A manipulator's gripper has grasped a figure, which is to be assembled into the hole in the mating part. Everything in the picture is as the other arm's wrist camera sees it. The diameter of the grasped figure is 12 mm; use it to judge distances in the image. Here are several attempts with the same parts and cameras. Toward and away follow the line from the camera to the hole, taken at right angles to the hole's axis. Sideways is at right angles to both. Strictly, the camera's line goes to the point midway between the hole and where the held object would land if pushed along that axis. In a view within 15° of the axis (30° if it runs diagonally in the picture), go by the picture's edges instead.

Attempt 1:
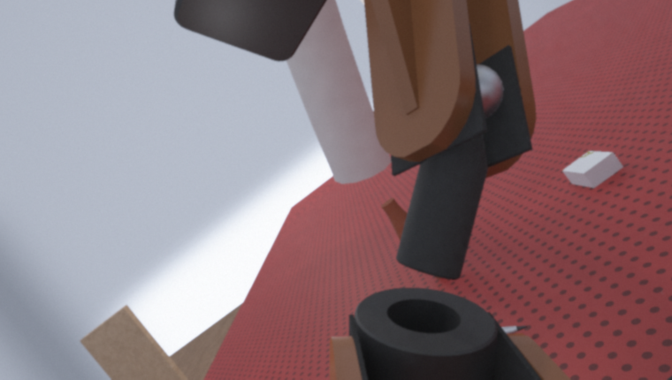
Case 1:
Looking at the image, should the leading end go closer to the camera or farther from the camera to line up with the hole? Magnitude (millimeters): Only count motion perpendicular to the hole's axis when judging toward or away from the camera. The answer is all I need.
Closer, 1.9 mm
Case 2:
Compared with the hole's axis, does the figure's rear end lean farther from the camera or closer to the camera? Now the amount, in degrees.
Farther, 13 degrees

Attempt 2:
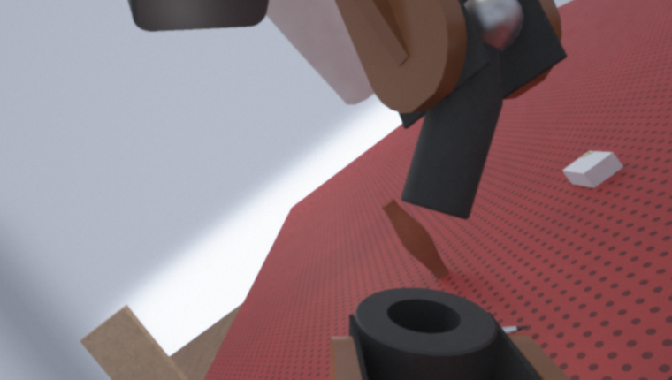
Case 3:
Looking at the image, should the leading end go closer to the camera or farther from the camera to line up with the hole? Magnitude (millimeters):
Farther, 1.5 mm
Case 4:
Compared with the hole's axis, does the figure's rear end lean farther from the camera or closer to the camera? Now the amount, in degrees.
Farther, 13 degrees

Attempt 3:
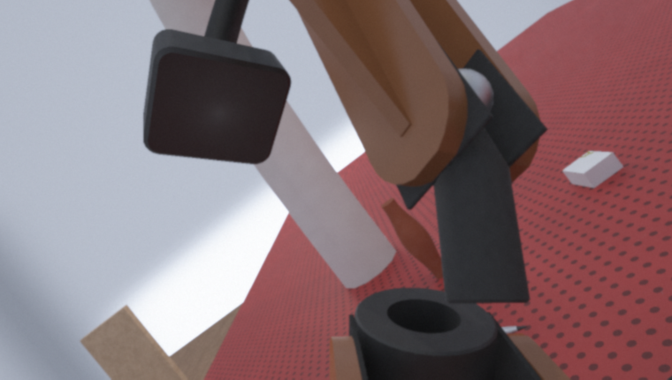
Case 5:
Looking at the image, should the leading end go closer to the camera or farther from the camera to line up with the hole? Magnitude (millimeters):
Farther, 10.9 mm
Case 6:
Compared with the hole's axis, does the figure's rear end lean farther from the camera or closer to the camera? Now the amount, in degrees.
Farther, 25 degrees

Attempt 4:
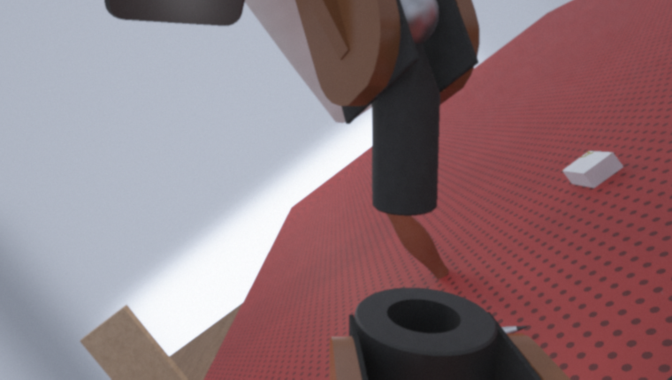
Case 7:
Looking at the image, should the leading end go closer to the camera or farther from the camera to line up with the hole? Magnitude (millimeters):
Closer, 3.3 mm
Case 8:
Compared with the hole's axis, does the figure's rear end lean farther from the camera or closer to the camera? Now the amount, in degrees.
Closer, 4 degrees
